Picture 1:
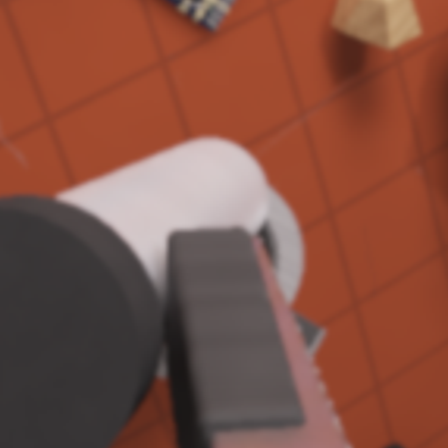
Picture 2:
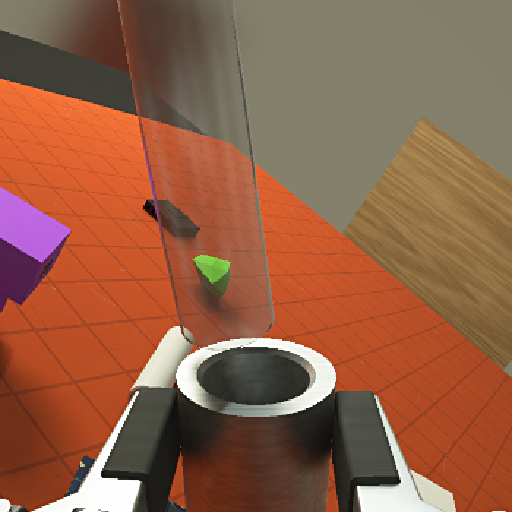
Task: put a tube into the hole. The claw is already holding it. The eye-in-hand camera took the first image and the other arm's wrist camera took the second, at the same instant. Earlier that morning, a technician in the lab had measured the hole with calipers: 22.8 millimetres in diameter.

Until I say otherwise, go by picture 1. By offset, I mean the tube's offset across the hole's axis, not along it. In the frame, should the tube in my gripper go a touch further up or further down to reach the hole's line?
down
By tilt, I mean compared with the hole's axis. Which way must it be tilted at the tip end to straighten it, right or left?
left
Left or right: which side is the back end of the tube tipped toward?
Left
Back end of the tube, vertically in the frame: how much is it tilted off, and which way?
3°, down
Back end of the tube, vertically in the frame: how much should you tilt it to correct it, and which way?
3°, up
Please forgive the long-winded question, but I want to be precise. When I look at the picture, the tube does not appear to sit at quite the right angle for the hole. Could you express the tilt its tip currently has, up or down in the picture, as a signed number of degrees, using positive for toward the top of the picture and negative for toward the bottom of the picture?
+3°
